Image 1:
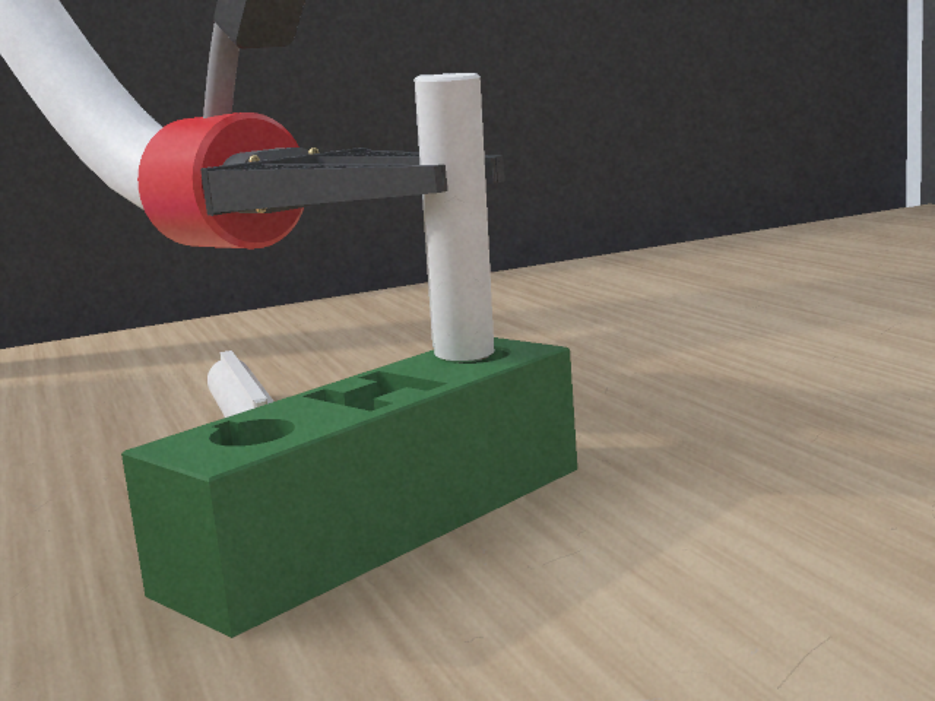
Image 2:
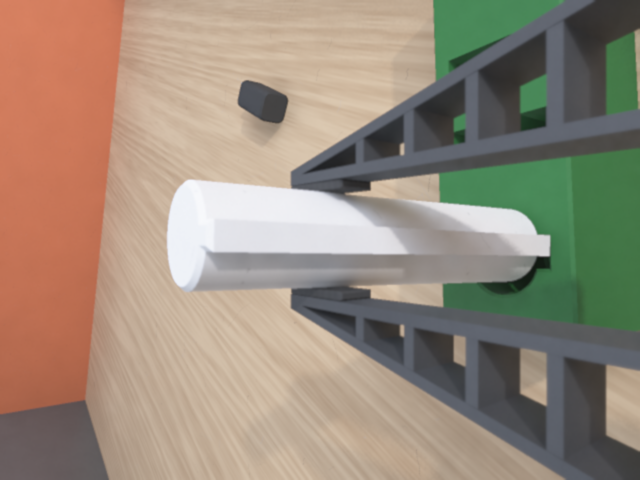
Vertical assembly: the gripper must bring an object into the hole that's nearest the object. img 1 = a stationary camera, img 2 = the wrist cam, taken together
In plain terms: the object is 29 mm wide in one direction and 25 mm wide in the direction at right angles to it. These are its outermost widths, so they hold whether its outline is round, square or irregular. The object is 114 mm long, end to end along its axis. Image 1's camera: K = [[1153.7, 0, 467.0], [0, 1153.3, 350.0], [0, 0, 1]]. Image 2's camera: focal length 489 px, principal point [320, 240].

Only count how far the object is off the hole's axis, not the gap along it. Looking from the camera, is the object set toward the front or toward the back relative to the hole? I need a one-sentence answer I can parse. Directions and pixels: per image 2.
It is set toward the front.
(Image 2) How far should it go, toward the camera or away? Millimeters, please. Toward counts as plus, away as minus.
-3.1 mm
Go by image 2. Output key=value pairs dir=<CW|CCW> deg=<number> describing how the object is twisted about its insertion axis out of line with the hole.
dir=CW deg=3
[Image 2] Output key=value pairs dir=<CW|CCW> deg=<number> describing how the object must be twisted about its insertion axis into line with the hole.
dir=CCW deg=3
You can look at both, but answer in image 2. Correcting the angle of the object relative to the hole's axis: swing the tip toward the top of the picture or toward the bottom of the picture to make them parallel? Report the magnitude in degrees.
1 degree up
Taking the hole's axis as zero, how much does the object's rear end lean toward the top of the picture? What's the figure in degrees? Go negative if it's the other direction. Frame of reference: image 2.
1
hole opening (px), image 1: [477, 354]
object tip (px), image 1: [464, 354]
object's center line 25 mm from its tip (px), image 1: [461, 296]
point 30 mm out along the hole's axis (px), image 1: [471, 284]
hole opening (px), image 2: [501, 258]
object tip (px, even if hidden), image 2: [507, 245]
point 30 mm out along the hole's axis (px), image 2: [445, 259]
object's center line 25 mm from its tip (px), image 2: [458, 243]
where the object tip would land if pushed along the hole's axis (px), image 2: [508, 245]
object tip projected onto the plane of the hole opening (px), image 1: [464, 356]
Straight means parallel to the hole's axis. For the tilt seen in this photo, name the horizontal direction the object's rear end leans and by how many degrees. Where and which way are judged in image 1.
Right, 2°
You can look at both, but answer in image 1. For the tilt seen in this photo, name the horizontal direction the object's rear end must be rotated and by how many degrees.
Left, 2°
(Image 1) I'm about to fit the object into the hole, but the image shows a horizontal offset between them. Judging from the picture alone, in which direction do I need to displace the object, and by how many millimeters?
Right, 5.4 mm.
